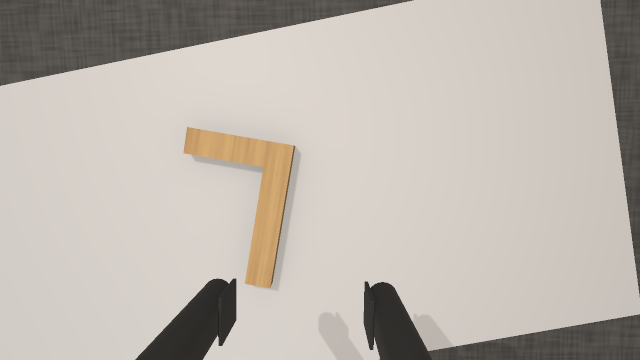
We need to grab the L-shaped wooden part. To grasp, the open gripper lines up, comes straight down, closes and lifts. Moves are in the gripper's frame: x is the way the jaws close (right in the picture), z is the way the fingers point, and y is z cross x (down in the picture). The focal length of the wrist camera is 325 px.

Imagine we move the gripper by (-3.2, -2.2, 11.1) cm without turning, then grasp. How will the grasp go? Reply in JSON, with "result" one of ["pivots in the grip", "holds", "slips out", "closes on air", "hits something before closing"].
{"result": "holds"}
